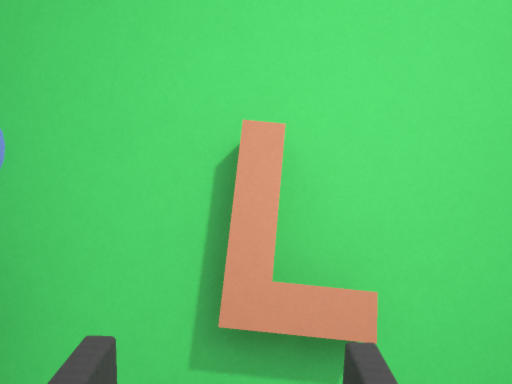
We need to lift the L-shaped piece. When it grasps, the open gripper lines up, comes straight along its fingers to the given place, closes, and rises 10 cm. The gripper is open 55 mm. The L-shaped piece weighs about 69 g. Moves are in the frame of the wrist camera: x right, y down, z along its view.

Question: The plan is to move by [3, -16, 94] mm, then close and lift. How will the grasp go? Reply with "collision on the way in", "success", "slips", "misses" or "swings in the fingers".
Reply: success

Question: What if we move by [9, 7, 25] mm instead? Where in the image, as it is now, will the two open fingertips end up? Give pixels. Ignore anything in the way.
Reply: [176, 347] and [355, 352]

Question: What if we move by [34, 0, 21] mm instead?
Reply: [257, 331] and [442, 336]

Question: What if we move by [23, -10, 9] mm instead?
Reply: [216, 308] and [422, 314]
